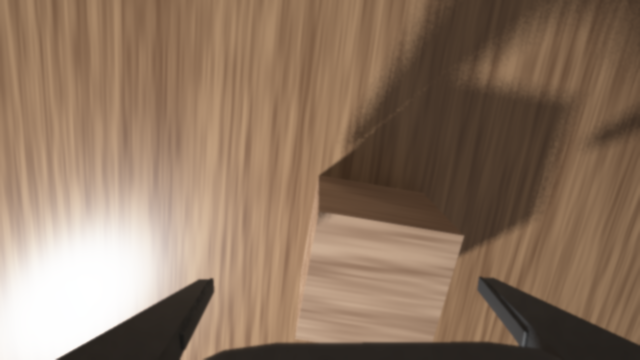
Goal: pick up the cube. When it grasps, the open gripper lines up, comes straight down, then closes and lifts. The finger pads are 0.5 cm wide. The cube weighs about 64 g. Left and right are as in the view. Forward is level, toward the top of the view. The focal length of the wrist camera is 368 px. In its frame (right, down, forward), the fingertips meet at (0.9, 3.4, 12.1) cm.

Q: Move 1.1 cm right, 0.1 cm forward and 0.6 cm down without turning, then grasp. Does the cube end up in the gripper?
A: Yes
